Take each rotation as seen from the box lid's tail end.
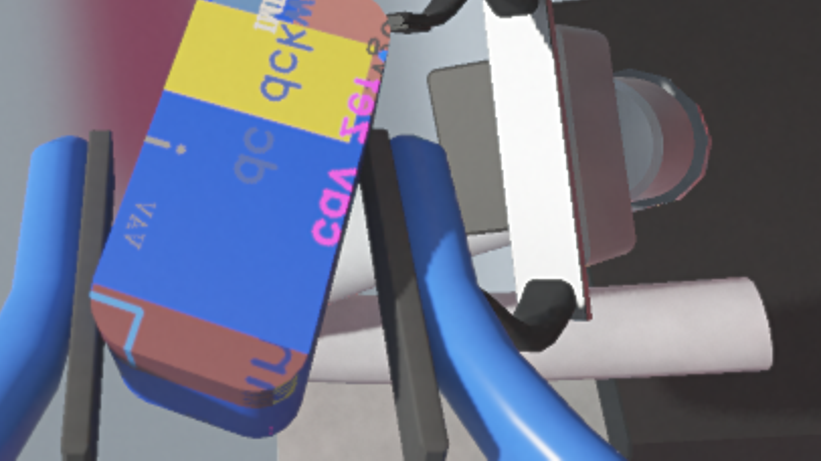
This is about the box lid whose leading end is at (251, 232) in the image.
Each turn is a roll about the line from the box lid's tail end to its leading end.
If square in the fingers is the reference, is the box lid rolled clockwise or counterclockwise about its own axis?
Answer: clockwise
